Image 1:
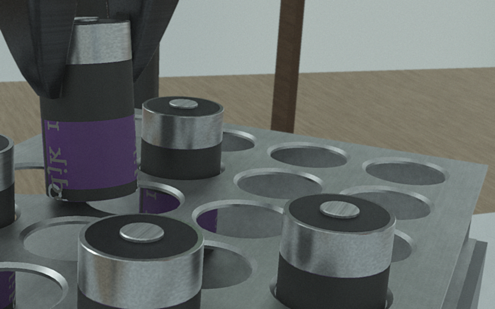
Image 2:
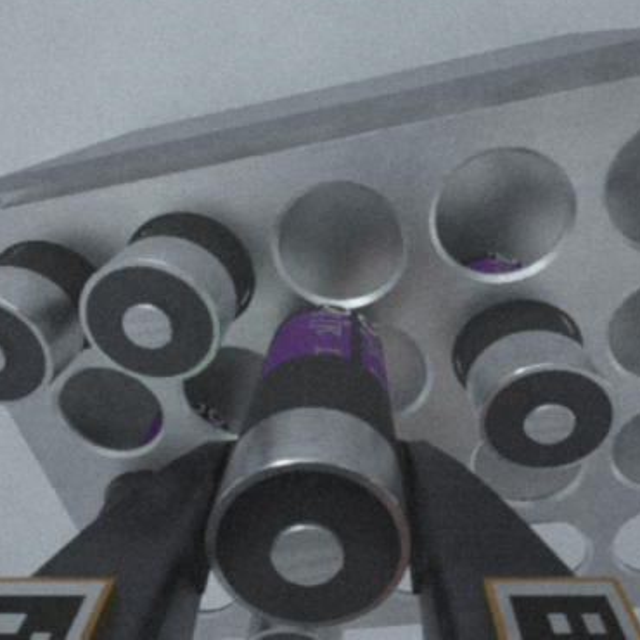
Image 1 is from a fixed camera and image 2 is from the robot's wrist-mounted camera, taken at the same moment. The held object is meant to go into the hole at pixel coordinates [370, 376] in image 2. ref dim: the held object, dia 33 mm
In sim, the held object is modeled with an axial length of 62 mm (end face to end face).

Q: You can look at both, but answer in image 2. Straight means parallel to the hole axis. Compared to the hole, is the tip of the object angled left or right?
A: Left.

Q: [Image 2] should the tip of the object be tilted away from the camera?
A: no

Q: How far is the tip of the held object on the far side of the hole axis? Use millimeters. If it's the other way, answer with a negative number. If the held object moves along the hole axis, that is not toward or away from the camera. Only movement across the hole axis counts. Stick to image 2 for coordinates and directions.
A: -8.5

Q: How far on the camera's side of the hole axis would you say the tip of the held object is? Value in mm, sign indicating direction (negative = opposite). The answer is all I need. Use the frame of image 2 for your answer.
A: 8.5

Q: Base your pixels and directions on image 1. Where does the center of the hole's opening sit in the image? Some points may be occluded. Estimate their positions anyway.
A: (134, 197)

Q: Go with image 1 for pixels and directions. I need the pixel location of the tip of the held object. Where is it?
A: (92, 191)

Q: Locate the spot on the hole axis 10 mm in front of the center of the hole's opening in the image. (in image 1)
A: (135, 171)

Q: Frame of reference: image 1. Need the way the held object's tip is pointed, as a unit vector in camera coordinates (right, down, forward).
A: [0.02, 0.98, 0.20]

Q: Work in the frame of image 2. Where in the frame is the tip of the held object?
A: (325, 356)

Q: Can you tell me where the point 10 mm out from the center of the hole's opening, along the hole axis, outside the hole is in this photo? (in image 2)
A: (370, 400)

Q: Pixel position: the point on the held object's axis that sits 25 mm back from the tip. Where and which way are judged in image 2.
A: (321, 410)

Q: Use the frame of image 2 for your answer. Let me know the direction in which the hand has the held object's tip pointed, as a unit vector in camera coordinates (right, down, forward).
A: [0.00, -0.23, 0.97]

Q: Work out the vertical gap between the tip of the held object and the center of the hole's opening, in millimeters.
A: 3.5

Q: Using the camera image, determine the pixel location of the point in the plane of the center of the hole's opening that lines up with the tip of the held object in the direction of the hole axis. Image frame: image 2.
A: (327, 349)

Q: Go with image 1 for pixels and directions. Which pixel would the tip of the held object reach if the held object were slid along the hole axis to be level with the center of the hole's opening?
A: (92, 200)

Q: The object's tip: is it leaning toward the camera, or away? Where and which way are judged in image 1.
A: toward

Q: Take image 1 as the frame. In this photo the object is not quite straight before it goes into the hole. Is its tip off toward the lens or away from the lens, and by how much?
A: Toward the lens, 7°
